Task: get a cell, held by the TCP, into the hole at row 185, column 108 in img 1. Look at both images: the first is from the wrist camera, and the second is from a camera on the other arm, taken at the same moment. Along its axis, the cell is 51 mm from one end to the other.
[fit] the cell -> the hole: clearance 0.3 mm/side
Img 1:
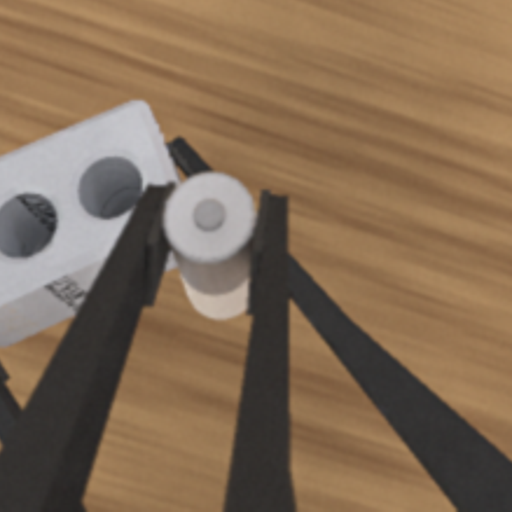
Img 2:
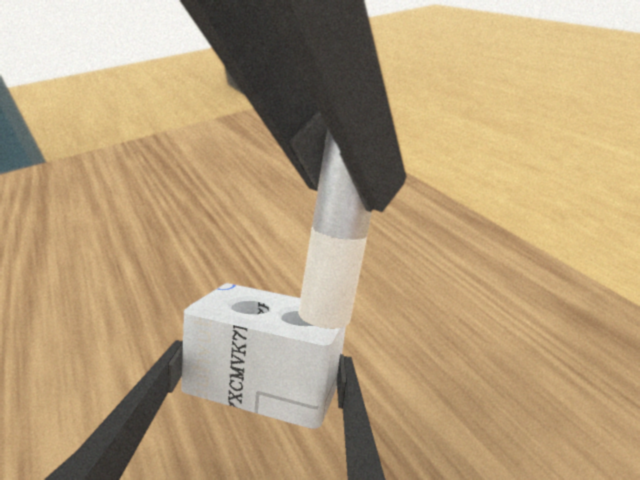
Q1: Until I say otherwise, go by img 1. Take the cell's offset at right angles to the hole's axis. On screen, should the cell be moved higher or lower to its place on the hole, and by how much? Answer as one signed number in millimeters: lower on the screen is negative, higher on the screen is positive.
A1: +25 mm
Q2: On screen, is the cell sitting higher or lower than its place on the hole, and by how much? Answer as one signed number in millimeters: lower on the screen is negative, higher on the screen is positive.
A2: -25 mm
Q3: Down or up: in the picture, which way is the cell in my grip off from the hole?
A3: down
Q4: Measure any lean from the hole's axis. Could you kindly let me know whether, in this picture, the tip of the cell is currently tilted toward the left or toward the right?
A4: The tip is tilted toward the left.
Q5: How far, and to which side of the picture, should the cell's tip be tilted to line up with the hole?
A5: 4.0° to the right
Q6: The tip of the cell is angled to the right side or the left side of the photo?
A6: It is angled to the left side.
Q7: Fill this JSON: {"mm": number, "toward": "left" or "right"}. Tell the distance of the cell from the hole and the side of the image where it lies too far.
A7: {"mm": 30, "toward": "right"}
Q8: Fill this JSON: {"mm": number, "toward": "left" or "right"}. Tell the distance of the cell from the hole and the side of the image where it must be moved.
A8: {"mm": 30, "toward": "left"}
